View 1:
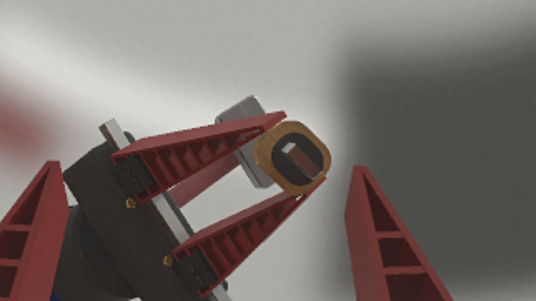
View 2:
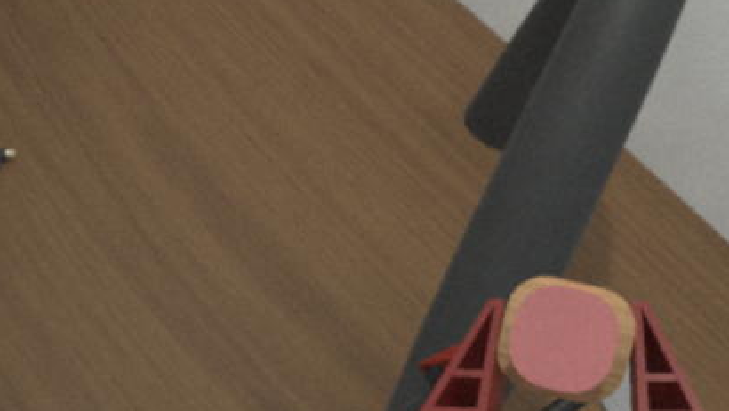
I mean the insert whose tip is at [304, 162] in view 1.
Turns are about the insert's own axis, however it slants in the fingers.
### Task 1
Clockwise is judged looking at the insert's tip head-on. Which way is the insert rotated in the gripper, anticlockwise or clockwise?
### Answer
anticlockwise
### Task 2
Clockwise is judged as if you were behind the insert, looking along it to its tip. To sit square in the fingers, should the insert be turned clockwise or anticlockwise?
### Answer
anticlockwise
